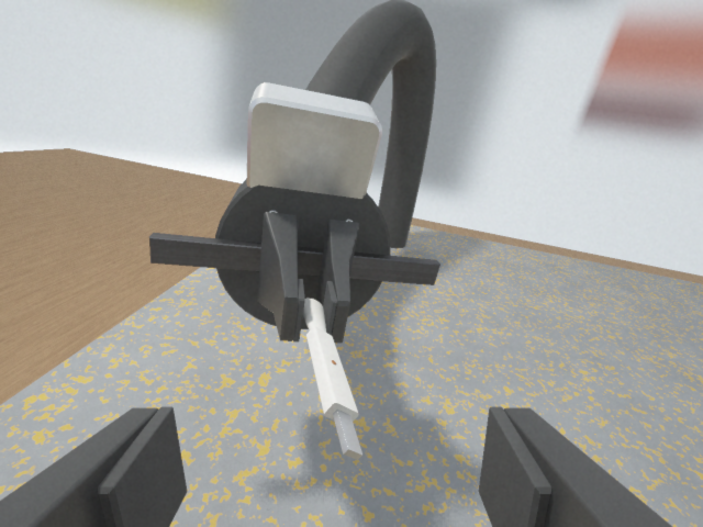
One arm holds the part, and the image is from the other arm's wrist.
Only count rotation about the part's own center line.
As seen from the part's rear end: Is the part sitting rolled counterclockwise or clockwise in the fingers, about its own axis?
counterclockwise
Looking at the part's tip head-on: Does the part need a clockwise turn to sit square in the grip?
no
